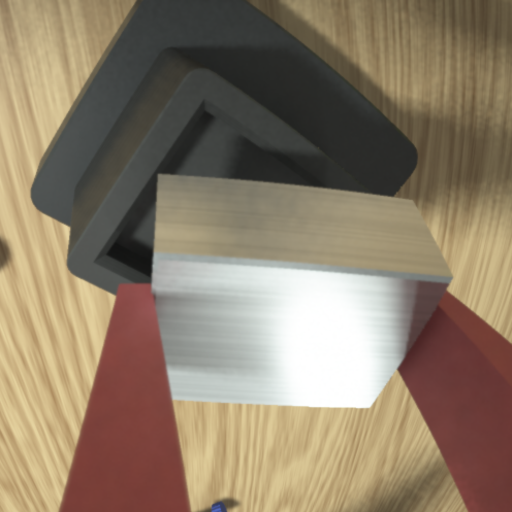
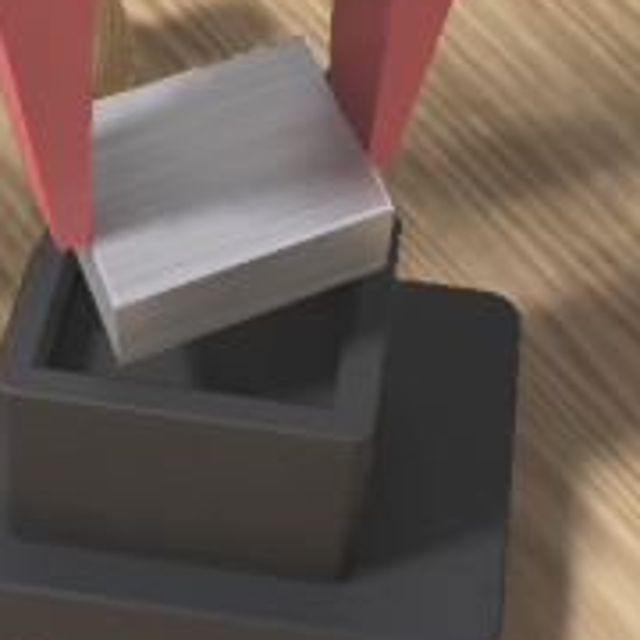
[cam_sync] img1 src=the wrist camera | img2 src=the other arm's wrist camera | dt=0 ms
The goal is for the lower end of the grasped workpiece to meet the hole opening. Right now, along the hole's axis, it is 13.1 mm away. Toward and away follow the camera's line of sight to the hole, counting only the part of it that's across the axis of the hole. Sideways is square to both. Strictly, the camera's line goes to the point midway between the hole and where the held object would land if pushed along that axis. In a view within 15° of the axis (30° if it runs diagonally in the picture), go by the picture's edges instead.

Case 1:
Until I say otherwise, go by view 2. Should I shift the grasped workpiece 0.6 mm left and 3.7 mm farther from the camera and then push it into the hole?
No. That move goes the wrong way. Tilt the grasped workpiece's back end 14° farther from the camera, pivoting on its leading end. Twist it 31° clockwise, as seen from its back end. Shift the grasped workpiece 0.6 mm left and 3.7 mm closer to the camera. Then push it straight in.
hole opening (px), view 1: (245, 243)
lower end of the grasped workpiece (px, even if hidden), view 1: (273, 261)
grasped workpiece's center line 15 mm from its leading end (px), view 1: (283, 319)
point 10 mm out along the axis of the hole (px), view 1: (257, 267)
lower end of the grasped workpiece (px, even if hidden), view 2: (215, 226)
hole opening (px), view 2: (209, 294)
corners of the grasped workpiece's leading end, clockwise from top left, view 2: (53, 186), (299, 103), (380, 267), (123, 362)
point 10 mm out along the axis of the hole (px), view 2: (211, 254)
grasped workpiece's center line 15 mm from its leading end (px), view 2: (215, 181)
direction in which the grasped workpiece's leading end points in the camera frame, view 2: [-0.07, 0.59, 0.81]
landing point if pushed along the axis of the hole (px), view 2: (213, 278)
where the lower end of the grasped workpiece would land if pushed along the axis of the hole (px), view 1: (255, 230)
